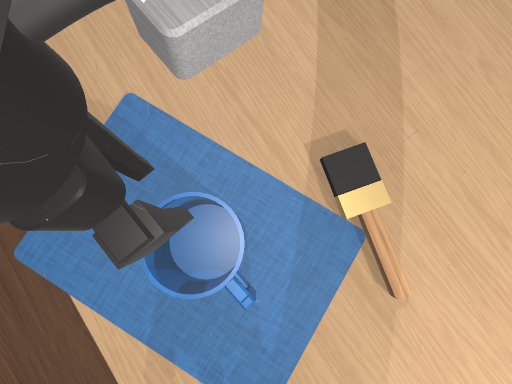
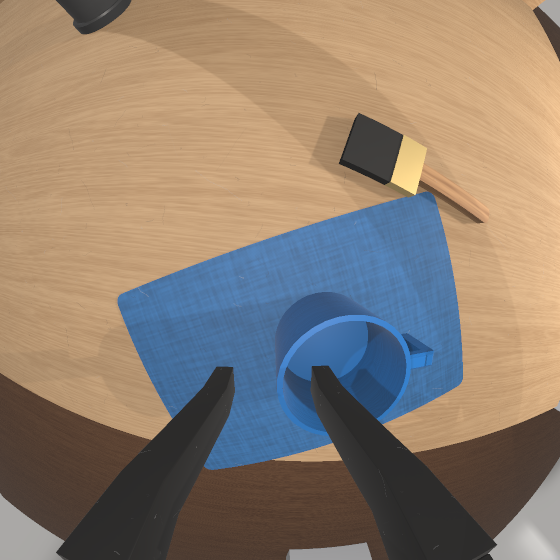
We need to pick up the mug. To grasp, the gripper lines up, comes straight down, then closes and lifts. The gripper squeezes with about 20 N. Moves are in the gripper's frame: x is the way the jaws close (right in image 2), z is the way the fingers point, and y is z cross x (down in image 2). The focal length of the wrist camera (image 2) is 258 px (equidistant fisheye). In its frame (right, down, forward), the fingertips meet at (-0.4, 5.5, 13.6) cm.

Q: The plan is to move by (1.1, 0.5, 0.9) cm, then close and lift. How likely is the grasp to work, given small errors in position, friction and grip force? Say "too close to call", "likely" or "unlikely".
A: too close to call

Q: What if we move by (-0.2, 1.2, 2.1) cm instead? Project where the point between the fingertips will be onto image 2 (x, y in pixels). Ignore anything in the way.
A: (269, 381)

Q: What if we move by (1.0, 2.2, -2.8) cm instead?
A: (294, 442)

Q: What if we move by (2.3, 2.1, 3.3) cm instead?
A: (305, 382)

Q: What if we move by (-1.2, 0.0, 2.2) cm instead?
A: (253, 363)
